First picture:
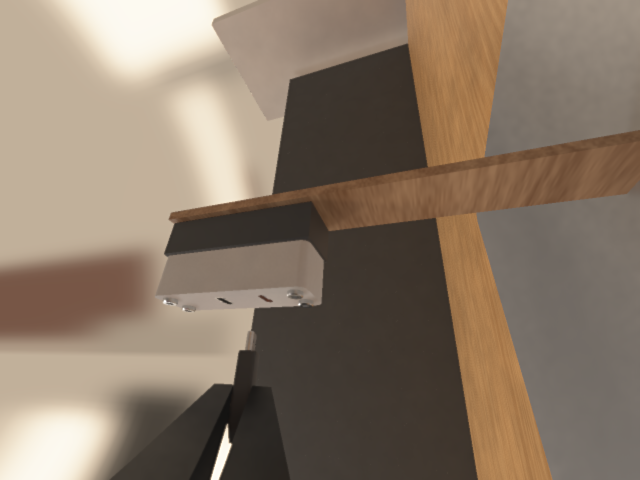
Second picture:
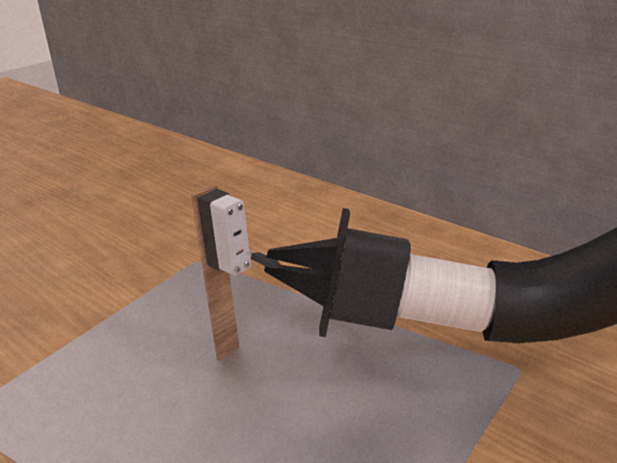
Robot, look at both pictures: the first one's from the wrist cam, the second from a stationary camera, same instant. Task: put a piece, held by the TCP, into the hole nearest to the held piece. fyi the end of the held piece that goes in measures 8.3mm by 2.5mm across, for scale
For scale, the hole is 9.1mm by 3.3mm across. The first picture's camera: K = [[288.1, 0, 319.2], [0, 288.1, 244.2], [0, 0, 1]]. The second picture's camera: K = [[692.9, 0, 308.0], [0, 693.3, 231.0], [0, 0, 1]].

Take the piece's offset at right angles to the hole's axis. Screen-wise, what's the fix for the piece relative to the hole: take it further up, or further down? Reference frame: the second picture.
Take it further down on the screen.
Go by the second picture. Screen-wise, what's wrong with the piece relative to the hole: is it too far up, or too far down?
It's too far up on the screen.
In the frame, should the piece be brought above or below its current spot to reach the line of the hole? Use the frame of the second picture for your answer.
Below
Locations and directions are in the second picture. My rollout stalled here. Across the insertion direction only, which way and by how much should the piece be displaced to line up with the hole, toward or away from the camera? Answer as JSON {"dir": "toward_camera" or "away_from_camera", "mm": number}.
{"dir": "away_from_camera", "mm": 2.2}
